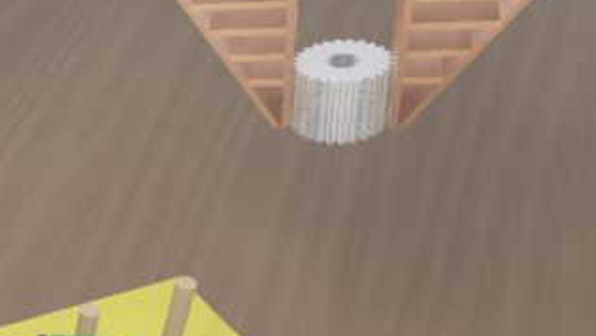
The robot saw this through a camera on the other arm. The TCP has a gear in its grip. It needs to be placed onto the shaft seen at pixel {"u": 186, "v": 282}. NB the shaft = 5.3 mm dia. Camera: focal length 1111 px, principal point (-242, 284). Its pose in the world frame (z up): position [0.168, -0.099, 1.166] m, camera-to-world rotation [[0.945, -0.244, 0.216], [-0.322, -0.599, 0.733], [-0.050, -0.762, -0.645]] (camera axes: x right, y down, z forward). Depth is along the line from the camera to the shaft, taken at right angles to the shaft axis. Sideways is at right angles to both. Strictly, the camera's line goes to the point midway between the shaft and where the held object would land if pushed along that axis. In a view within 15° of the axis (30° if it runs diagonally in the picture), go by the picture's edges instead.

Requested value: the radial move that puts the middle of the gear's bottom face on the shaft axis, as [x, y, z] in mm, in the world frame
[-31.0, 1.8, 0.0]

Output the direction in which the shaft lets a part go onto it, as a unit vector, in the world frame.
[0.00, 0.00, -1.00]

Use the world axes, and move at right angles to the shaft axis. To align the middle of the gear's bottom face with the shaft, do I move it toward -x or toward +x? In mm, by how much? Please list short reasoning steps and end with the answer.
Move to the right ≈ -22.7 mm, along [0.69, -0.72, 0.00]
Move further from the camera ≈ -21.2 mm, along [0.72, 0.69, 0.00]
x: -22.7 × 0.69 + -21.2 × 0.72 = -30.9 mm
Final answer: 30.9 mm -x

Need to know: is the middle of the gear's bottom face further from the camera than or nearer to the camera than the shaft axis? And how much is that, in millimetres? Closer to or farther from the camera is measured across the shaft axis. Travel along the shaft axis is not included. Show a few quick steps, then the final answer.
Bottom at (337, 121), shaft at (186, 282)
Gap along the axis ≈ 42.2 mm
Pushed straight on, it lands at (291, 258)
Its miss has a component of 49.2 px further from the camera
Scale that way ≈ 2.32 px/mm
Offset = 49.2 / 2.32 = 21.2 mm
Final answer: 21.2 mm further

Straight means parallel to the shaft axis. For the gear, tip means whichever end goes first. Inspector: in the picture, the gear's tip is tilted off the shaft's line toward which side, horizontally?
Right

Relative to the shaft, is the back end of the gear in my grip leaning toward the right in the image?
No
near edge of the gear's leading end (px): (332, 141)
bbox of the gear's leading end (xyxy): [294, 101, 381, 141]
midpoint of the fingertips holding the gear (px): (338, 109)
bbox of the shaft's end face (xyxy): [175, 276, 196, 289]
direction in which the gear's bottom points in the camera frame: [0.23, 0.78, 0.58]
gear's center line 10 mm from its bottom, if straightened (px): (349, 84)
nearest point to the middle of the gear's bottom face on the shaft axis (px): (221, 145)
